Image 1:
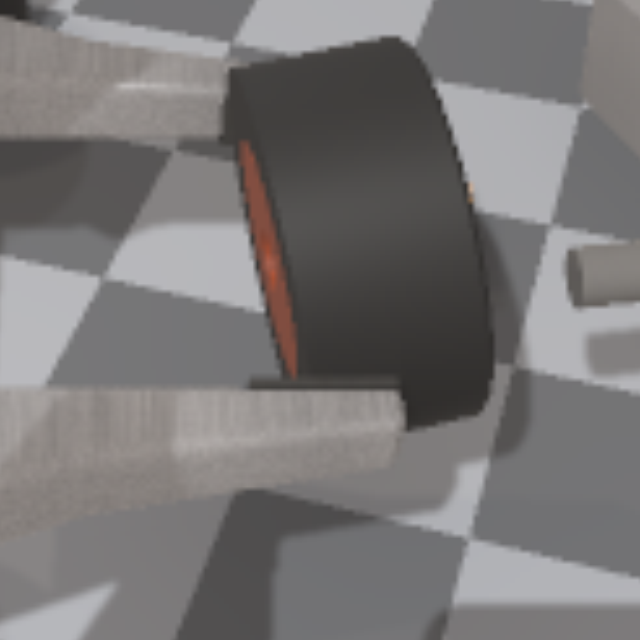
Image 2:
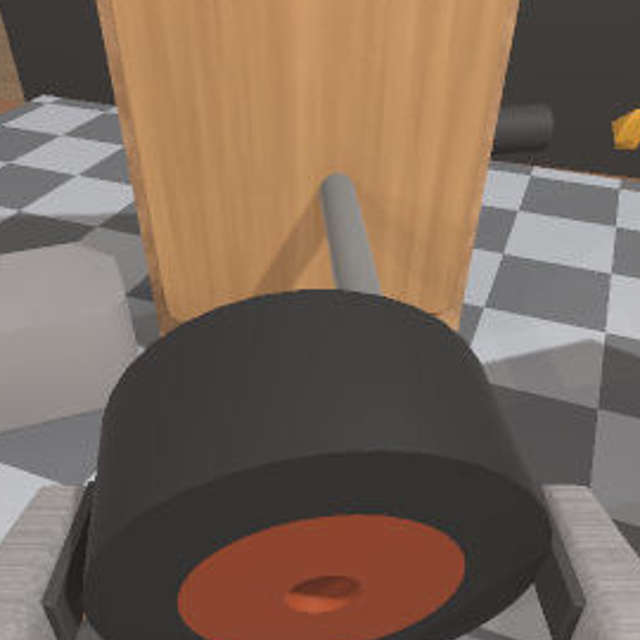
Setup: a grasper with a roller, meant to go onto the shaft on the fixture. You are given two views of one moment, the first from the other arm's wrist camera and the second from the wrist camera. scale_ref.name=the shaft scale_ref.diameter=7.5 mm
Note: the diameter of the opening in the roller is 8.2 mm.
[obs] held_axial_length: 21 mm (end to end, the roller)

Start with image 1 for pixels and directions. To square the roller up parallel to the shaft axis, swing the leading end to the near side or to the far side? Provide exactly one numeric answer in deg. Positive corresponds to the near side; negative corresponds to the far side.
-1

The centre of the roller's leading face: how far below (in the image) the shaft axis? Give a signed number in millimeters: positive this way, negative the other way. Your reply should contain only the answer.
-8.3

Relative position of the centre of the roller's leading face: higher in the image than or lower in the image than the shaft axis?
higher

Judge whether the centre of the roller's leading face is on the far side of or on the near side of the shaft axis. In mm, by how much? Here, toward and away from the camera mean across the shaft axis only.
far side, 7.8 mm

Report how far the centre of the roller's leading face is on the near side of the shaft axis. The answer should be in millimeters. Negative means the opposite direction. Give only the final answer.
-7.8

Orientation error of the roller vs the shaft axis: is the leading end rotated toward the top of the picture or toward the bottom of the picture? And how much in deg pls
up, 7°

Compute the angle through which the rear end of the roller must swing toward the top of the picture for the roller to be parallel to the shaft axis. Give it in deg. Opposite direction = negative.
7
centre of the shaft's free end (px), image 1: x=574, y=278
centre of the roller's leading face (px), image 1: x=436, y=223
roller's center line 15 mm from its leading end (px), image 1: x=319, y=249
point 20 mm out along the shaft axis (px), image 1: x=412, y=294
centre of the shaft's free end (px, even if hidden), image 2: x=373, y=365
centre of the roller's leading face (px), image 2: x=300, y=438
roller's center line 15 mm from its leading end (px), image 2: x=315, y=541
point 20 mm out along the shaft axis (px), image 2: x=395, y=468
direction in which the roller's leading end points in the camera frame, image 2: [-0.13, -0.73, 0.67]
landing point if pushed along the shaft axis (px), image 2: x=295, y=366
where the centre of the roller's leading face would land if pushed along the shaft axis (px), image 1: x=549, y=212
